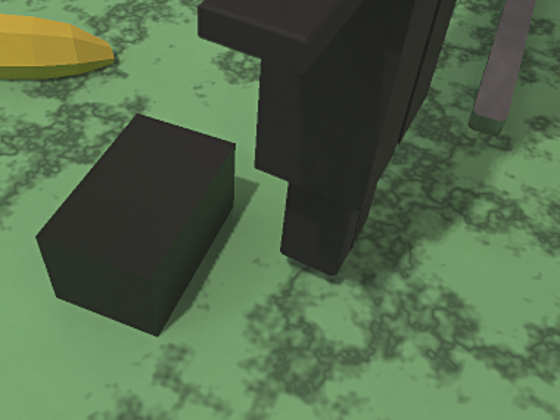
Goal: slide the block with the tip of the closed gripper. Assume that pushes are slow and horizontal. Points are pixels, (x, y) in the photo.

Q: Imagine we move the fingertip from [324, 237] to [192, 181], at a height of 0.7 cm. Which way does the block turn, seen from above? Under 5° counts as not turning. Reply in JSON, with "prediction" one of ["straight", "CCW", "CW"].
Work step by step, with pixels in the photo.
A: In the photo, it goes mostly left.
The center of mass is at [147, 219]. Projected to the push's height, it's at [148, 234].
The push's line passes above the center of mass.
Pushing left, above the center of mass, turns it counterclockwise.
Answer: {"prediction": "CCW"}
